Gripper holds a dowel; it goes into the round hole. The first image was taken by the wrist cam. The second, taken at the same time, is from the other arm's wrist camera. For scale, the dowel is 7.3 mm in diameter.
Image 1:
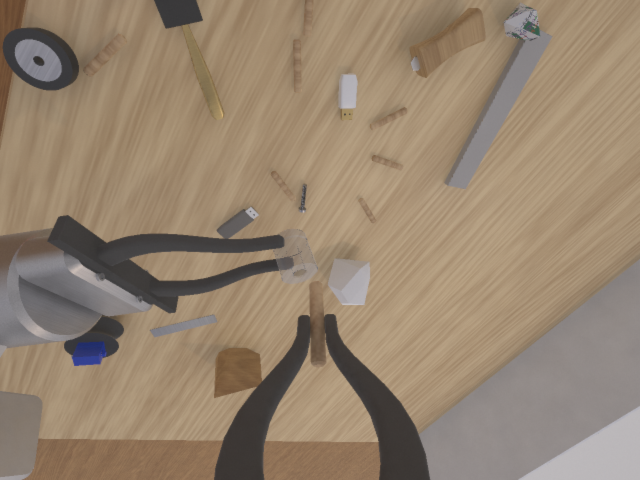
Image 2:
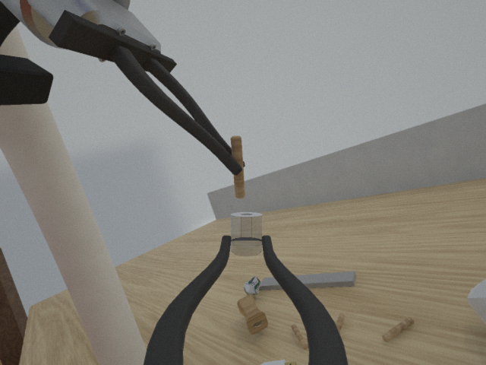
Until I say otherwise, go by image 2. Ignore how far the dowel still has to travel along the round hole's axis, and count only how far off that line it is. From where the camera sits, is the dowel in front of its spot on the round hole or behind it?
behind

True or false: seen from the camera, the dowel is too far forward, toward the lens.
False

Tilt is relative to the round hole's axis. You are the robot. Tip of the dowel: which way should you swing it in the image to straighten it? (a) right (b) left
b

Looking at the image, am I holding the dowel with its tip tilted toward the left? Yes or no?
No

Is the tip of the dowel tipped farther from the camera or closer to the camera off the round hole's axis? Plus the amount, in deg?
16° farther

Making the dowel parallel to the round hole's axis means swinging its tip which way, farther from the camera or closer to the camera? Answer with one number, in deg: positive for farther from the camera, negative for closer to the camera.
-16
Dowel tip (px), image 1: [315, 282]
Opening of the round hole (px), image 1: [300, 273]
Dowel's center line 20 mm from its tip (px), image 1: [317, 318]
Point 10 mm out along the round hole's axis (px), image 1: [305, 288]
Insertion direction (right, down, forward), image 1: [-0.33, -0.78, 0.53]
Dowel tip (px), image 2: [240, 197]
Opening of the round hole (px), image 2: [246, 214]
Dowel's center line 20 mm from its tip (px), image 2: [238, 169]
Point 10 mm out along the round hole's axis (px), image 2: [246, 199]
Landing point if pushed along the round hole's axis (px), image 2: [240, 212]
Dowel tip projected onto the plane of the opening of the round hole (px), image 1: [309, 266]
